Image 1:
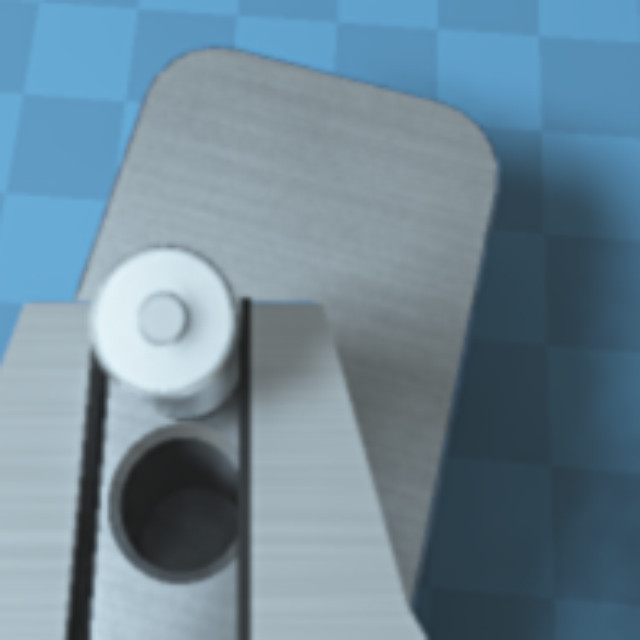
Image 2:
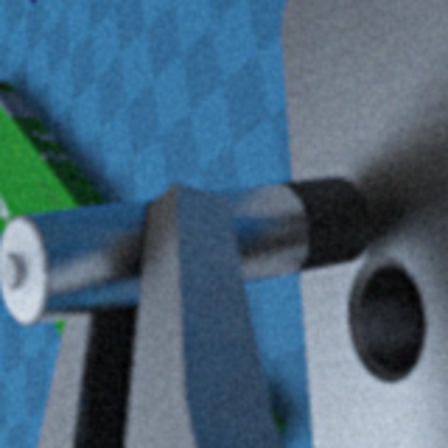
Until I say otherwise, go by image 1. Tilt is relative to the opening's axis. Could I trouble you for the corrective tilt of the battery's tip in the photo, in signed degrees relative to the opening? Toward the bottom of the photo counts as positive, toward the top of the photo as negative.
+9°
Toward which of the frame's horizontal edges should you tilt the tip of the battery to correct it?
Toward the bottom edge
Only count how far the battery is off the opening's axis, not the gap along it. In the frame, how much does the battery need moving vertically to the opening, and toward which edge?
12 mm, toward the bottom edge
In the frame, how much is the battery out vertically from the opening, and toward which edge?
12 mm, toward the top edge
